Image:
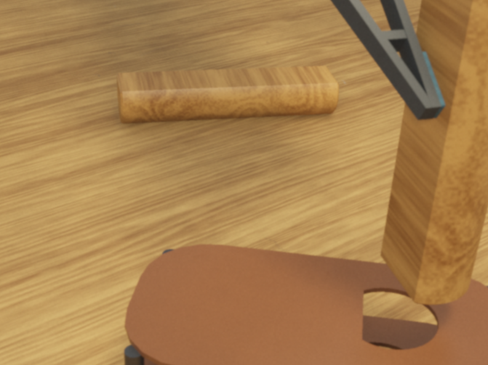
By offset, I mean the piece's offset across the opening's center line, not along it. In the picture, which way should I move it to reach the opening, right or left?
left
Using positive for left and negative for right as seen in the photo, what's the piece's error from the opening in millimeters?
-5.8 mm
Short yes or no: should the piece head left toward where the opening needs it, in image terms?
Yes
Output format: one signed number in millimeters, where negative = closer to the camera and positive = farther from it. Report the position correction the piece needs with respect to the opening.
-4.3
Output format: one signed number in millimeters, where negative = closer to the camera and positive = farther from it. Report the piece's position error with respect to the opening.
4.3
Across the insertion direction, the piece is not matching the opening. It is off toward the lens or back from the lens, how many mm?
Back from the lens, 4.3 mm.
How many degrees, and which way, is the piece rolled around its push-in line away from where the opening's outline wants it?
24° counterclockwise.
